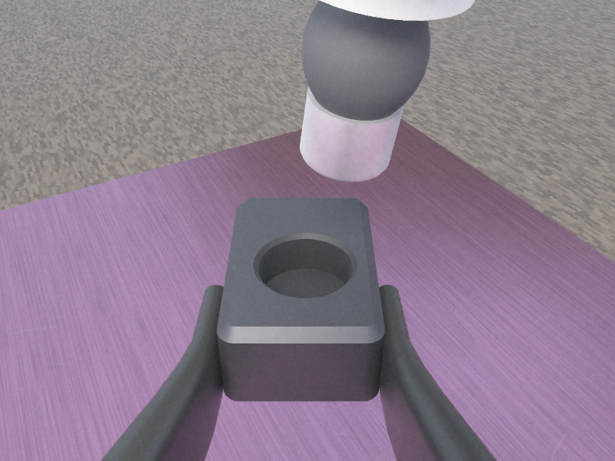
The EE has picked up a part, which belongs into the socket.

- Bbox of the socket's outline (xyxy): [258, 235, 352, 294]
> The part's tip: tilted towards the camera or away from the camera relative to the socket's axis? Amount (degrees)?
Away, 7 degrees
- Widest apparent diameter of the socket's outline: 95 px
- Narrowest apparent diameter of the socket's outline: 59 px
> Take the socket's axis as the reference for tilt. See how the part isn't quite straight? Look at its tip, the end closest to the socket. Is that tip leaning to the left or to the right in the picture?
Left
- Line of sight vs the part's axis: 55 degrees
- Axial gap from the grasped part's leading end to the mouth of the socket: 21 mm
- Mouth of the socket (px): (305, 263)
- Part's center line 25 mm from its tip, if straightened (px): (349, 8)
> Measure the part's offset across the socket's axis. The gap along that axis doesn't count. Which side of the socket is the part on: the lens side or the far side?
the far side
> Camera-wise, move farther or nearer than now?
Nearer
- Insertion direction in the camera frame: [0.00, 0.81, 0.58]
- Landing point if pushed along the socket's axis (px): (340, 252)
